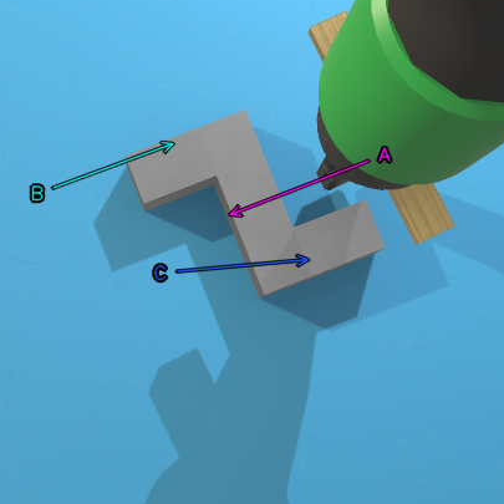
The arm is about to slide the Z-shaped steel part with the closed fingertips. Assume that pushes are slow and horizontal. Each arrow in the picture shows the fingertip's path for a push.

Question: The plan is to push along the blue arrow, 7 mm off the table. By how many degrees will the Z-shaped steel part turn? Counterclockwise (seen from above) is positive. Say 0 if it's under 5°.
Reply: 33
